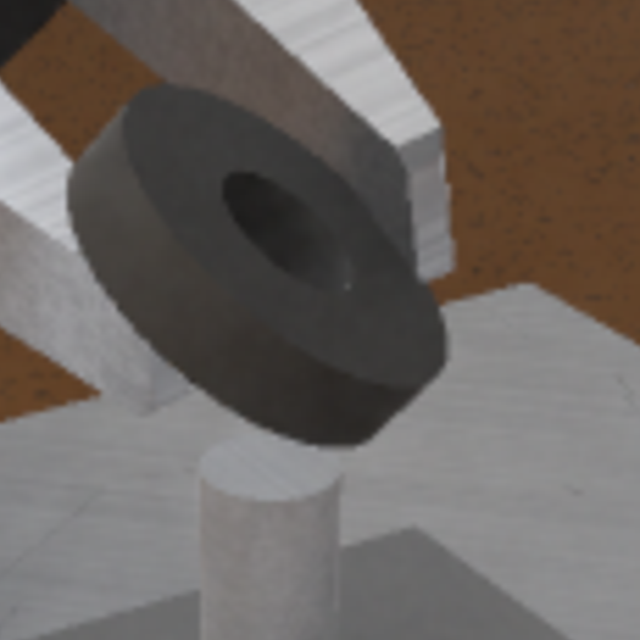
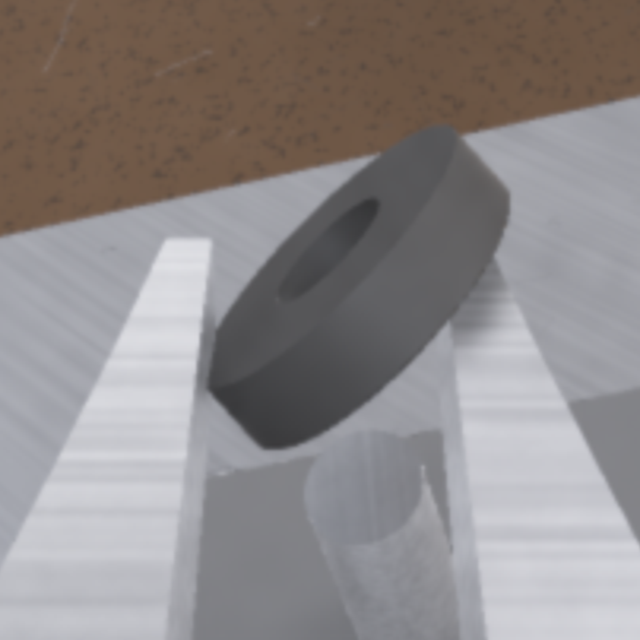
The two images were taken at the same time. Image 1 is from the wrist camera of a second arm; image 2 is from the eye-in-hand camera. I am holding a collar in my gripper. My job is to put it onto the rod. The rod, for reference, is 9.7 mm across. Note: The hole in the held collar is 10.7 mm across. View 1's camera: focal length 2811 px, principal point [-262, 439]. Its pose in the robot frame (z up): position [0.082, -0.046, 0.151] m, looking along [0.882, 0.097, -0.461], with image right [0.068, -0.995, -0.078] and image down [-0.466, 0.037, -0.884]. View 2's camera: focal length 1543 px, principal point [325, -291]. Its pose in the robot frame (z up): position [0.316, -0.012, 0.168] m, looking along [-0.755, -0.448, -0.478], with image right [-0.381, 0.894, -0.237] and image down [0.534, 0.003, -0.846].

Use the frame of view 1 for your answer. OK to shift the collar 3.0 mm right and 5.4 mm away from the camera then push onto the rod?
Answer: No. Tilt the collar's back end 38° left and 7° away from the camera, pivoting on its lower end. Then make that move, and slide it straight on.
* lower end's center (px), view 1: [225, 296]
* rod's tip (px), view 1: [269, 466]
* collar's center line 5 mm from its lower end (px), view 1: [274, 244]
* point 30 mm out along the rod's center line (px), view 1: [274, 56]
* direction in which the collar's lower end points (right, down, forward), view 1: [-0.54, 0.64, 0.55]
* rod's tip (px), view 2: [363, 485]
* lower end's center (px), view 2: [383, 310]
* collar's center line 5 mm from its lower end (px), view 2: [339, 262]
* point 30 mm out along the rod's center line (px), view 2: [267, 226]
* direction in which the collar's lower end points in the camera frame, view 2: [0.67, 0.74, -0.01]
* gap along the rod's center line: 15.5 mm
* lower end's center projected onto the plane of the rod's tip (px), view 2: [425, 437]
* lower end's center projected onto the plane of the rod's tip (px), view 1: [225, 504]
